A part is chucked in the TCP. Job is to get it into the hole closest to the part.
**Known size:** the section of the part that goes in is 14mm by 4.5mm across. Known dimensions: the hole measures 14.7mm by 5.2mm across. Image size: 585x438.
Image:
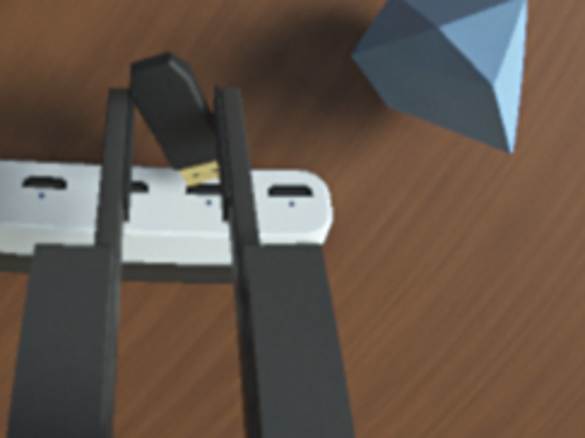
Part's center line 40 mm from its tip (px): (161, 83)
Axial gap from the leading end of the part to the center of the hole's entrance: 5.0 mm
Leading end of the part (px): (209, 175)

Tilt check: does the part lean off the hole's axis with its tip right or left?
Right

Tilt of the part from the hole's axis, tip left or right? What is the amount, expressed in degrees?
Right, 21°

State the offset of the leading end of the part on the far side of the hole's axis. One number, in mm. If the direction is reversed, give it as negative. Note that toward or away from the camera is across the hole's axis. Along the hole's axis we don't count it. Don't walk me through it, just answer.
1.5

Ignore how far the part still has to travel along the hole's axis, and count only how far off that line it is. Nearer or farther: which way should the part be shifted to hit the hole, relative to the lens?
Nearer

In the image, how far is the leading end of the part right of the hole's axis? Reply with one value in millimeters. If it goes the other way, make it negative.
-0.2

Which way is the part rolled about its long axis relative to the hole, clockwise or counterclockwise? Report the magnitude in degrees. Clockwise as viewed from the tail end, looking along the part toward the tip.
Counterclockwise, 2°
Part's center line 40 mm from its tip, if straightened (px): (217, 78)
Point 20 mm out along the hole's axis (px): (212, 147)
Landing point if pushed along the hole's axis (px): (208, 185)
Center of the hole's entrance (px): (208, 189)
